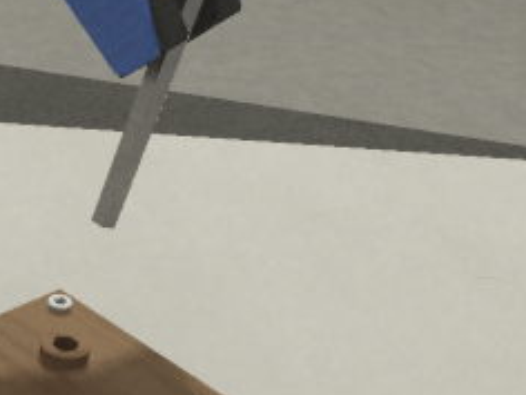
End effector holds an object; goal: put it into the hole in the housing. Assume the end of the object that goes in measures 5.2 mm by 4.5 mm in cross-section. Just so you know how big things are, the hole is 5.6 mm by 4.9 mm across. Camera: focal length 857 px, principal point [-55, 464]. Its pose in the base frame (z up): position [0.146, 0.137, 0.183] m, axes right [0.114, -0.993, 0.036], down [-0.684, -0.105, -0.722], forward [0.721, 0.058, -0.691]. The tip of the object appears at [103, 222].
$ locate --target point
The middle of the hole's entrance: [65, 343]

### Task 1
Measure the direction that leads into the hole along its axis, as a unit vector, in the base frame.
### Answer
[0.00, 0.00, -1.00]
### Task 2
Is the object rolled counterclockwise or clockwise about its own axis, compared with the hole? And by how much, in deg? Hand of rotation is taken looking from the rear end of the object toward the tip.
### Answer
Hard to tell from this view: somewhere between 6 degrees clockwise and 30 degrees counterclockwise. A closer look or another angle would help.
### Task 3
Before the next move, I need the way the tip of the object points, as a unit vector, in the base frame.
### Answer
[-0.06, 0.18, -0.98]
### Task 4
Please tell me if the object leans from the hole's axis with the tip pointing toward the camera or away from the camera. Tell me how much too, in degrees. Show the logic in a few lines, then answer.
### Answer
If it were straight, the object would be seen about 63° from end-on
It's seen about 68° from end-on
Its rear end leans 68 - 63 = 5° away from the camera, so its tip points toward the camera
Answer: 5 degrees toward
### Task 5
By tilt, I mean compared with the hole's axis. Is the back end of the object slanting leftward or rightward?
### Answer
It slants rightward.
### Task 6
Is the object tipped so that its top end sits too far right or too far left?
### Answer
right
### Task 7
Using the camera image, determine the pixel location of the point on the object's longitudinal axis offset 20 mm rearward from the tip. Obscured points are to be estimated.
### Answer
[144, 114]
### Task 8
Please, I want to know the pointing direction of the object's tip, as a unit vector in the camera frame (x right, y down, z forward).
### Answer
[-0.22, 0.73, 0.64]
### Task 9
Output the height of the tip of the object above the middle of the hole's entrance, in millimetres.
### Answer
27.4
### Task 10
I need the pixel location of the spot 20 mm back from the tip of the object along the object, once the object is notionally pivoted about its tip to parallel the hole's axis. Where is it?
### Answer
[123, 112]
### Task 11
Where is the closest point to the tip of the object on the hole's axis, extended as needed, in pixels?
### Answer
[85, 220]
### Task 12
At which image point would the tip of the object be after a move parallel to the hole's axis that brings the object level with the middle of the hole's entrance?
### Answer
[81, 345]
